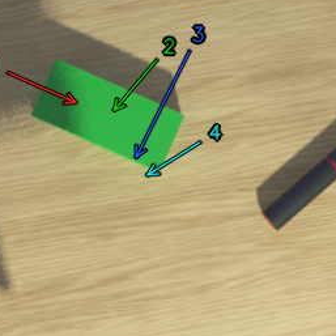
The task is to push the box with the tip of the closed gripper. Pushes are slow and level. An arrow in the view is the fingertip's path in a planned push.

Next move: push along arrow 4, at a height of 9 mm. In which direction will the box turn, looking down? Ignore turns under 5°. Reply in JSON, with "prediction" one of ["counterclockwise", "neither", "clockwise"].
{"prediction": "clockwise"}
